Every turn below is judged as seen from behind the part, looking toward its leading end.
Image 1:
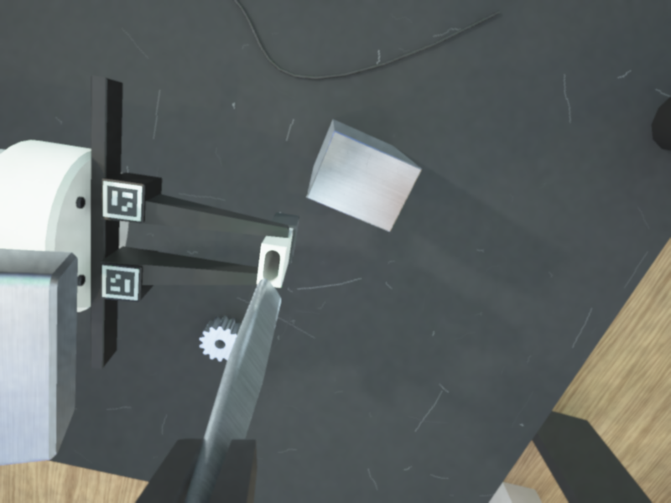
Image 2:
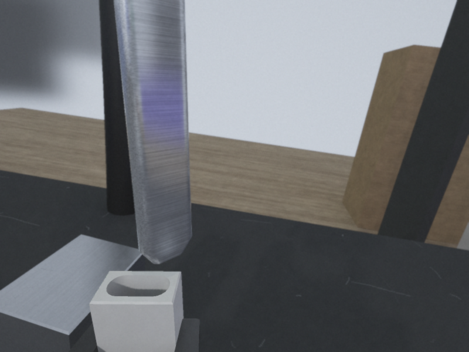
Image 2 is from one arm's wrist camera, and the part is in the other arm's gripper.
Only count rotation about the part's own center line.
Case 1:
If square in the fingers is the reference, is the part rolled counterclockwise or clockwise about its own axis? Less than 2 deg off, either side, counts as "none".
Counterclockwise
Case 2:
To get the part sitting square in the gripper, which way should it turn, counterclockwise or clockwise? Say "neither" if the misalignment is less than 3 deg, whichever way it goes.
Clockwise
